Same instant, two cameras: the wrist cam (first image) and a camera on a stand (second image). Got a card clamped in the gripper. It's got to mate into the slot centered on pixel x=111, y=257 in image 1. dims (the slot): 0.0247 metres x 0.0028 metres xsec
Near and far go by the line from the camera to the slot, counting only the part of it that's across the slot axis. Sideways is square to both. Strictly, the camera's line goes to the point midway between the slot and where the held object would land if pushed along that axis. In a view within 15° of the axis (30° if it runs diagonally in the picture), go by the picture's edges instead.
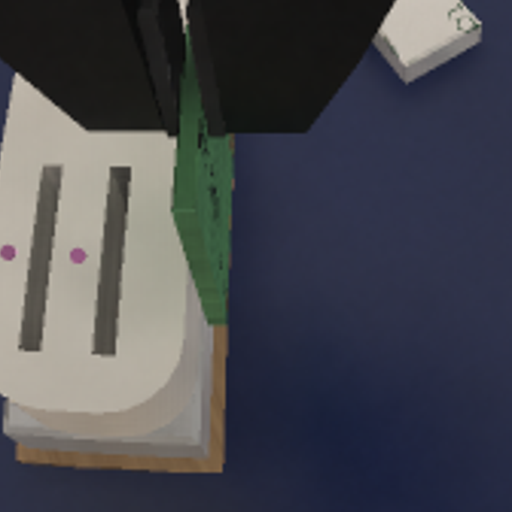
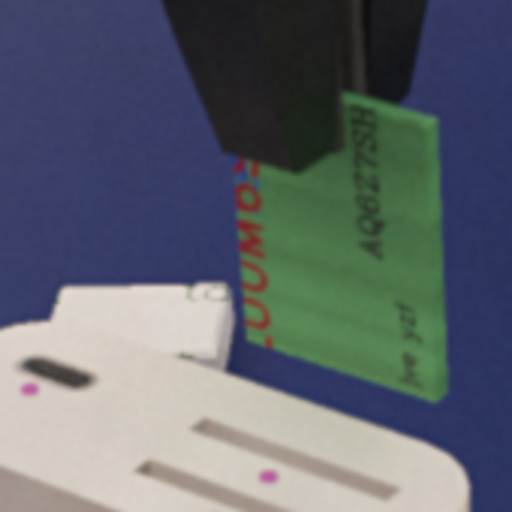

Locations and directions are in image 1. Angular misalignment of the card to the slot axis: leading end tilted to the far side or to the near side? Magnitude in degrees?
Near side, 1°
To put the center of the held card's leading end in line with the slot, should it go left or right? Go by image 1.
Left
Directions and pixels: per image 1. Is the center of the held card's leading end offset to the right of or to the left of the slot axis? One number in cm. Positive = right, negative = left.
1.35
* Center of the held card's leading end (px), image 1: [221, 229]
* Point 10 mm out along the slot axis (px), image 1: [95, 225]
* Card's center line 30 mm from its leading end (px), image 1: [194, 98]
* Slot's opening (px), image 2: [293, 458]
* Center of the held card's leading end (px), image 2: [346, 367]
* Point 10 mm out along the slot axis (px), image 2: [289, 375]
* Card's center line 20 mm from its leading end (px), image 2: [336, 199]
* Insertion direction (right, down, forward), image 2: [-0.04, 0.84, 0.54]
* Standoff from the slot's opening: 0.28 cm
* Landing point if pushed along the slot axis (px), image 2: [347, 390]
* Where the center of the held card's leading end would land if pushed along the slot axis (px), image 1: [223, 238]
